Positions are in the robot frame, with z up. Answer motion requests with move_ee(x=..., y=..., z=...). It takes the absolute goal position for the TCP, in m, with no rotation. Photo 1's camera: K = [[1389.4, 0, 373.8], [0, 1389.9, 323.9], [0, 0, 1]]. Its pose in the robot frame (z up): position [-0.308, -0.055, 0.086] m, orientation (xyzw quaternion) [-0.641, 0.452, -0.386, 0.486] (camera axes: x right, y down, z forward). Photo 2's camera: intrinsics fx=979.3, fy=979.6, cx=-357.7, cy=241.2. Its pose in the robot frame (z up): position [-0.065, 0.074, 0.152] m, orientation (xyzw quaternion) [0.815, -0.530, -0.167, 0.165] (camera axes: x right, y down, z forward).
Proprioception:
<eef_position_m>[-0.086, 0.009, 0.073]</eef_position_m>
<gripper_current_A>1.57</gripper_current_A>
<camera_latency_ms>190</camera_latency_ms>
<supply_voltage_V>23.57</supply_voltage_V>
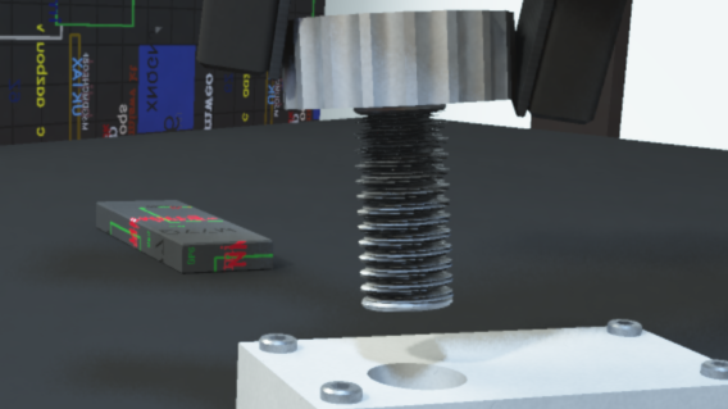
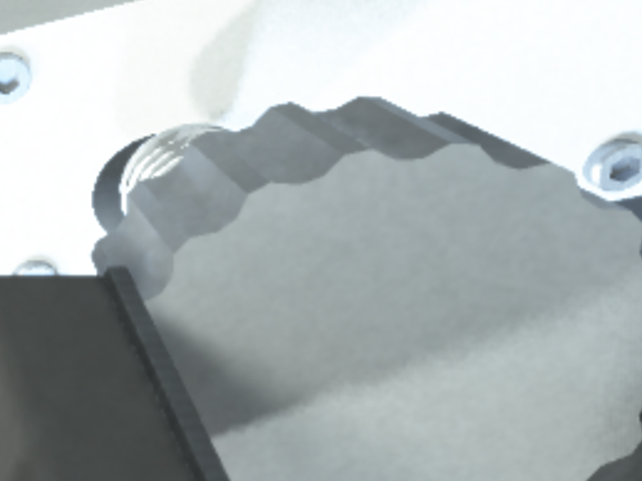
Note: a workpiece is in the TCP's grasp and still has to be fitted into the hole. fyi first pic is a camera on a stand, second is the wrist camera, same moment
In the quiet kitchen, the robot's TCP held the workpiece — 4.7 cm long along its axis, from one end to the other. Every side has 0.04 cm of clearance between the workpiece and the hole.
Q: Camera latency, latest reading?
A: 190 ms
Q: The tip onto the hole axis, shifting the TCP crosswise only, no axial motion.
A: move_ee(x=-0.091, y=0.005, z=0.073)
